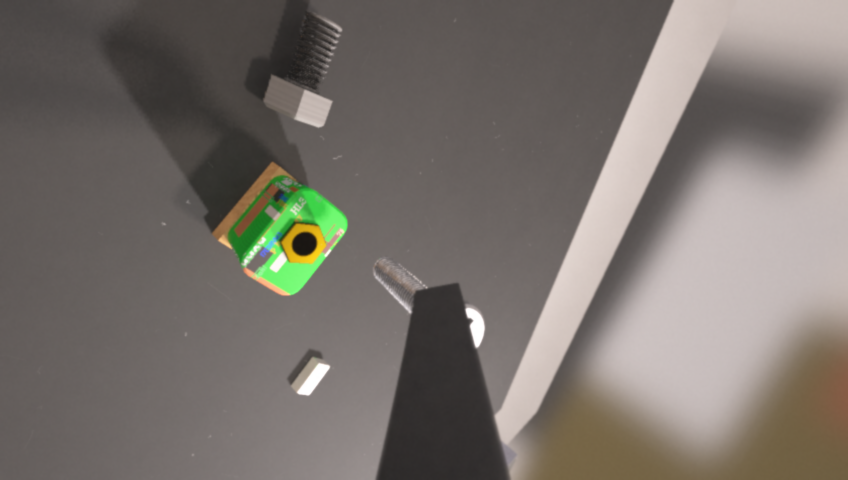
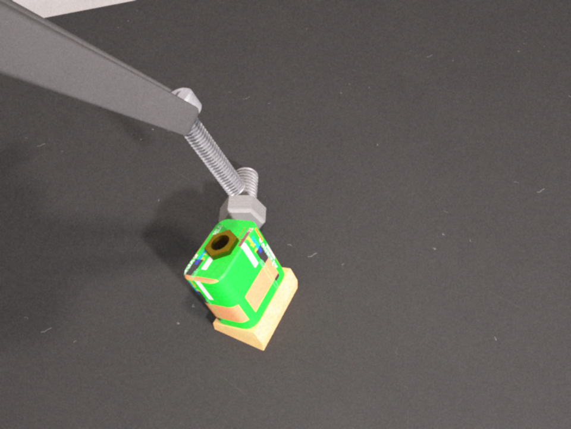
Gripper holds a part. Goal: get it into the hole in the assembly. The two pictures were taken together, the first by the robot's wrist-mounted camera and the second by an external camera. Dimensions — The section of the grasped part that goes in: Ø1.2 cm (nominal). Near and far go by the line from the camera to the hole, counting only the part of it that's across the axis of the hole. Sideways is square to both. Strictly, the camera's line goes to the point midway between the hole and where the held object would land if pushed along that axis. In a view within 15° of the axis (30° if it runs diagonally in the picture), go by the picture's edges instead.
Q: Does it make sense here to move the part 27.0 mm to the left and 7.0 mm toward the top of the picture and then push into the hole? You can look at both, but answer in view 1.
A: No. Swing the part's back end 4.5° to the right, pivoting on its tip. Then make that move, and slide it straight in.
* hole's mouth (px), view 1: (304, 244)
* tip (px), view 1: (384, 268)
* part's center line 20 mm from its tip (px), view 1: (401, 284)
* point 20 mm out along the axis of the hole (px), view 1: (317, 255)
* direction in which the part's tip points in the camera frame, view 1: [-0.46, -0.29, 0.84]
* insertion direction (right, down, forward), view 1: [-0.52, -0.26, 0.81]
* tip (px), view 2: (236, 189)
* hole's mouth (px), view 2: (220, 242)
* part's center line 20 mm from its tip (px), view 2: (218, 165)
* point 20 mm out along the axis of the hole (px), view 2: (205, 220)
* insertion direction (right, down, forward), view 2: [0.38, 0.70, 0.60]
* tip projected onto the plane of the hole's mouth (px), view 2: (260, 228)
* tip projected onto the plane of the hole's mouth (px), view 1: (356, 248)
